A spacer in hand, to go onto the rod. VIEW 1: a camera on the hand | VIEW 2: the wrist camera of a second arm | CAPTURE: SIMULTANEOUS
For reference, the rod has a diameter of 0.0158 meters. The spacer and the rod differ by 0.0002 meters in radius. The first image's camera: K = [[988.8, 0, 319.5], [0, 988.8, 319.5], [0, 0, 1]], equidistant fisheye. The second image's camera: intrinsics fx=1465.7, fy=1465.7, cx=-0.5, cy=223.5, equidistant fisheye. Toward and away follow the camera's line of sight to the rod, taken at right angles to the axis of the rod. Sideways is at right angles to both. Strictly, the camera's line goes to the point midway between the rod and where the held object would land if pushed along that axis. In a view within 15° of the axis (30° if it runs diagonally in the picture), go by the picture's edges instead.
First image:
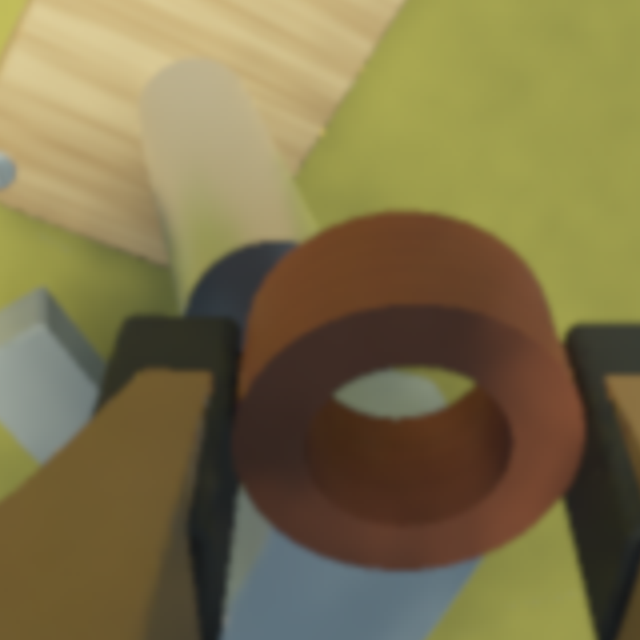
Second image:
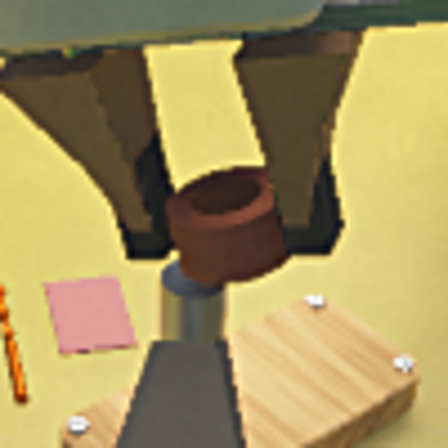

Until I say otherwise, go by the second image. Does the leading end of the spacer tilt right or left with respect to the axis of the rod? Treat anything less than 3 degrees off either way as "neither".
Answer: right

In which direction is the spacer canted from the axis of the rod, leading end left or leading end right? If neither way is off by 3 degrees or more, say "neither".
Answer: right

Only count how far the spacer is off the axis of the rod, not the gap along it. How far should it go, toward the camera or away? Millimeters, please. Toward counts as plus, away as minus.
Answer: -2 mm

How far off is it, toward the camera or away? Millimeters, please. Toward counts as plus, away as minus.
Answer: +2 mm

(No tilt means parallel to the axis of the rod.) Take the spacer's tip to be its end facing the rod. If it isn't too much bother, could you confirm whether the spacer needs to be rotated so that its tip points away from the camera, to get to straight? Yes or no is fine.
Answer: Yes

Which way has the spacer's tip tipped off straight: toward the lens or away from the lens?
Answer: Toward the lens, by 6°.
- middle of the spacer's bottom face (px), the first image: (400, 346)
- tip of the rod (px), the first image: (267, 312)
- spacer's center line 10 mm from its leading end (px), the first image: (406, 416)
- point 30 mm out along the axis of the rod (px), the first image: (352, 540)
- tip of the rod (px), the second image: (194, 277)
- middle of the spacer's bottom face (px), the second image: (240, 252)
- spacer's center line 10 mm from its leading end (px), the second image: (230, 213)
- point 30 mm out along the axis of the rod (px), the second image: (197, 165)
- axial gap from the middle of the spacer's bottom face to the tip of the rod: 9 mm
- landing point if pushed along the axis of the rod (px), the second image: (238, 285)
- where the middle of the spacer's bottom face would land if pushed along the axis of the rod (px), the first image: (371, 292)

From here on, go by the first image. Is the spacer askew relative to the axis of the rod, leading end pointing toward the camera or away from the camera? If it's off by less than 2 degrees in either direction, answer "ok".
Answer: away

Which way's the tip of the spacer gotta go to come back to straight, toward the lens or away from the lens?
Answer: Toward
